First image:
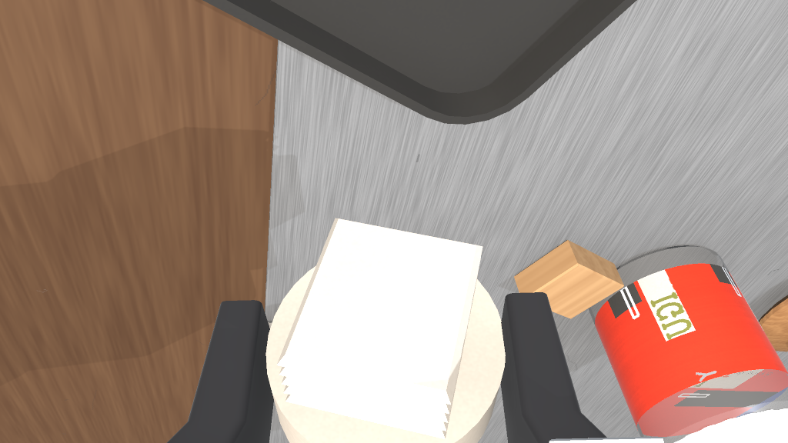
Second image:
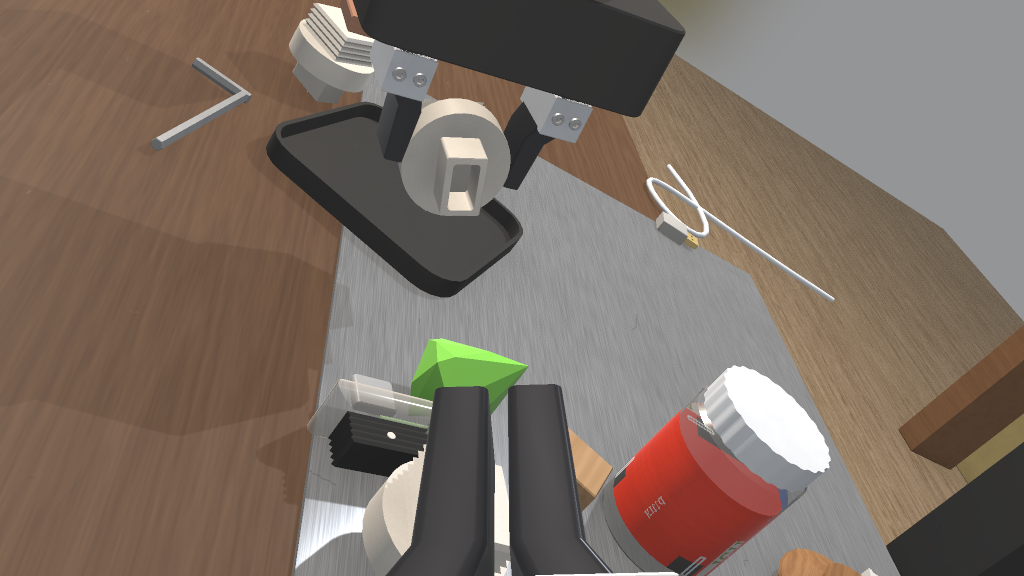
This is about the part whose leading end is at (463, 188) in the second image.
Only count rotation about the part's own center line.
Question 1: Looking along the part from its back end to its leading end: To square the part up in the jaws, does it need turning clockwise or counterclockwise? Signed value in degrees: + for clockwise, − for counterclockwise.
-14
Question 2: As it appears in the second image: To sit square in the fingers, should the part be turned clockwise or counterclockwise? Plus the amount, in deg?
Clockwise, 14°
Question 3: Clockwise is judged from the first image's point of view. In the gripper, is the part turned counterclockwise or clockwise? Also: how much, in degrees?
Clockwise, 14°
